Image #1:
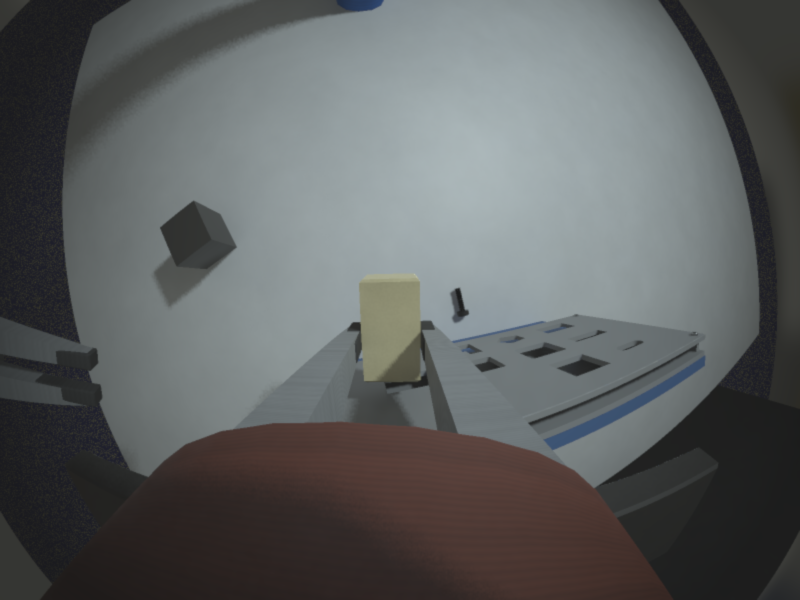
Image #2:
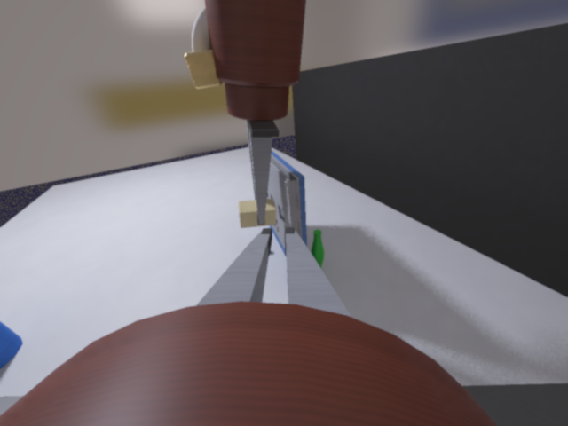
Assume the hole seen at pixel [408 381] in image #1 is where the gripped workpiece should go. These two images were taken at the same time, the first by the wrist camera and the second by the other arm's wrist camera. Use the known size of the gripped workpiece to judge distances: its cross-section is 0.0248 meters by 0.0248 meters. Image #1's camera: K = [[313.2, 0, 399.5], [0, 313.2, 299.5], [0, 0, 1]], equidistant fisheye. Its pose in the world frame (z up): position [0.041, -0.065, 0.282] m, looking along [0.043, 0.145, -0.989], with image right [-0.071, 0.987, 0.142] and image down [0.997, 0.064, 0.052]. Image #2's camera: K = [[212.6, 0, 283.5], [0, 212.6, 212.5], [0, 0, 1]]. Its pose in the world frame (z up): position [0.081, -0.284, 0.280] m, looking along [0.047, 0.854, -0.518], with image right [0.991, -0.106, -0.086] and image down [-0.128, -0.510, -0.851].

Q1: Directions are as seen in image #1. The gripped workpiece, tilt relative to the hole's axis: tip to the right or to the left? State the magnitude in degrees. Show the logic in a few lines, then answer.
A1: Tip at (392, 372)
30 mm back along its center line: (390, 310)
If it were straight, that would be at (382, 310)
The difference has a component of 8.4 px to the right
At about 2.19 px/mm, that's 8.4 / 2.19 = 3.8 mm
Its rear end leans asin(3.8 / 30) = 7° that way, so its tip points to the left
So: Left, 7 degrees

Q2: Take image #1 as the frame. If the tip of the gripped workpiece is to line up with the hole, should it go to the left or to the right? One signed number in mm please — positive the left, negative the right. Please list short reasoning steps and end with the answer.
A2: Tip at (392, 372), hole at (408, 381)
Gap along the axis ≈ 10.9 mm
Pushed straight in, it lands at (396, 393)
Its miss has a component of 13.7 px to the left
Scale that way ≈ 1.97 px/mm
Offset = 13.7 / 1.97 = 7.0 mm
So: -7.0

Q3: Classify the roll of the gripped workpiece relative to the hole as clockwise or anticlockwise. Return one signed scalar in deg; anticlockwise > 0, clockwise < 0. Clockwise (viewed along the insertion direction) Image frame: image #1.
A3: -8

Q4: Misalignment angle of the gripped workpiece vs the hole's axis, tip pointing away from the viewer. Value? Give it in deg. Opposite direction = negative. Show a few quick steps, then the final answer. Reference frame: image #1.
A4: If it were straight, the gripped workpiece would be seen about 73° from end-on
It's seen about 67° from end-on
Its rear end leans 73 - 67 = 6° toward the viewer, so its tip points away from the viewer
So: 6

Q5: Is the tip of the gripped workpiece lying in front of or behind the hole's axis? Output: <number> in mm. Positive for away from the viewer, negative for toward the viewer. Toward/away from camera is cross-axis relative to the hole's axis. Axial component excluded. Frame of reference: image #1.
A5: -14.6

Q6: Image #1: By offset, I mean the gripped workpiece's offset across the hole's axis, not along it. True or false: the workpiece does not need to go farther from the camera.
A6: False
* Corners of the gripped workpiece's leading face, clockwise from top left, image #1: (371, 363), (415, 363), (417, 381), (367, 382)
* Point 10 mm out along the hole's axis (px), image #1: (405, 363)
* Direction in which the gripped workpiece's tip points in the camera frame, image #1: [0.02, 0.98, 0.17]
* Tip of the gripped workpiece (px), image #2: (274, 211)
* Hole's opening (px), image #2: (281, 215)
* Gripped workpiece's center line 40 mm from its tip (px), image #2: (243, 214)
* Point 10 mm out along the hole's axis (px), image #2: (274, 217)
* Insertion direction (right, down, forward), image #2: [0.94, -0.24, 0.24]
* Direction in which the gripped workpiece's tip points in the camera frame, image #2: [0.98, -0.08, 0.20]
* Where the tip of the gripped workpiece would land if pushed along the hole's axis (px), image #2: (282, 209)

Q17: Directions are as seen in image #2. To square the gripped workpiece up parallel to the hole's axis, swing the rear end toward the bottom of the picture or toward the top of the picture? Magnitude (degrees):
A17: Down, 9 degrees

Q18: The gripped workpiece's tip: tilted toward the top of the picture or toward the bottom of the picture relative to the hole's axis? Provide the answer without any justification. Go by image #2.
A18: Down

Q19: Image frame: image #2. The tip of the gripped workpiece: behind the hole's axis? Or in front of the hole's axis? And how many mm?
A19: In front, 14.4 mm

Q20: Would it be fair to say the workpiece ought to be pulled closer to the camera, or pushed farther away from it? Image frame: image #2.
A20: pushed
